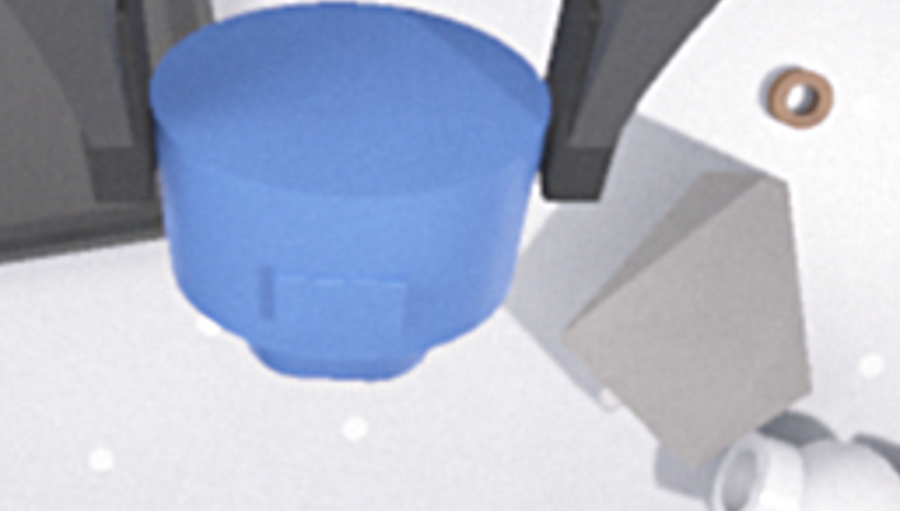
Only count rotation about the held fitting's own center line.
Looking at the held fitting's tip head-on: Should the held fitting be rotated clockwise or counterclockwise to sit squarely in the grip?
clockwise
